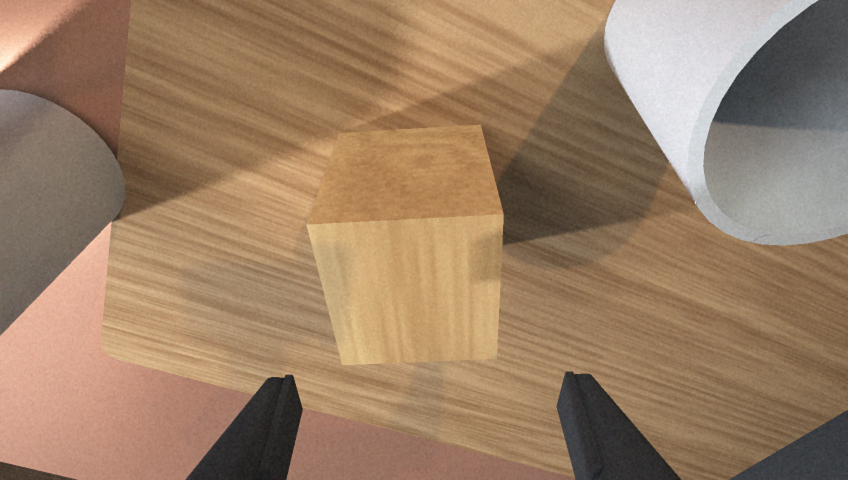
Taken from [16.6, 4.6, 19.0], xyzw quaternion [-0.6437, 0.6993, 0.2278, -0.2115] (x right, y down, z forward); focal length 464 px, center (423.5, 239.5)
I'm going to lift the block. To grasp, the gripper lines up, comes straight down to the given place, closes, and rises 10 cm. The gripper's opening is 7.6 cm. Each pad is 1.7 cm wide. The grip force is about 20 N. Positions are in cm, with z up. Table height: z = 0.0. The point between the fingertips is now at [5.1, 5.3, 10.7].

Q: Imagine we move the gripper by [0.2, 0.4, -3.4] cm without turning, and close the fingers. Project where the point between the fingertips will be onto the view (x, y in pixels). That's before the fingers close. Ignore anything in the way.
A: [417, 303]

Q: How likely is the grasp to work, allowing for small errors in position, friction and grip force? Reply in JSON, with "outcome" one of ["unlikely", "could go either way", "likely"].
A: {"outcome": "unlikely"}
